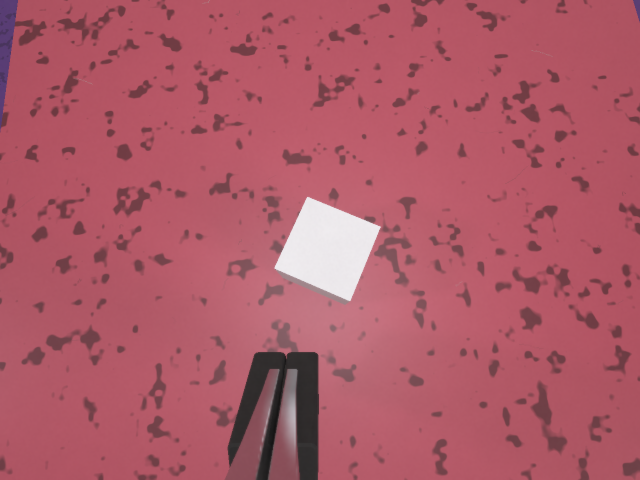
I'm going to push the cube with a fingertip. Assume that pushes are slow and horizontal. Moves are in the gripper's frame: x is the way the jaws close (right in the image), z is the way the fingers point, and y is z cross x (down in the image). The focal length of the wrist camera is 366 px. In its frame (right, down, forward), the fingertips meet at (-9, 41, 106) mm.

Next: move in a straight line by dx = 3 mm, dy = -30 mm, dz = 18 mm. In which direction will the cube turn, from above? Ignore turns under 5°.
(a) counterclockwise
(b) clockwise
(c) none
b

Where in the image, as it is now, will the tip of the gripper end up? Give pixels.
(299, 262)

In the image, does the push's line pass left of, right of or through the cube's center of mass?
Left of it

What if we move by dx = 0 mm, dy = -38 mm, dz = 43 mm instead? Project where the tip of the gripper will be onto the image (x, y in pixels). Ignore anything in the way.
(294, 215)

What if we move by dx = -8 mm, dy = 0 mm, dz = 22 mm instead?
(269, 338)
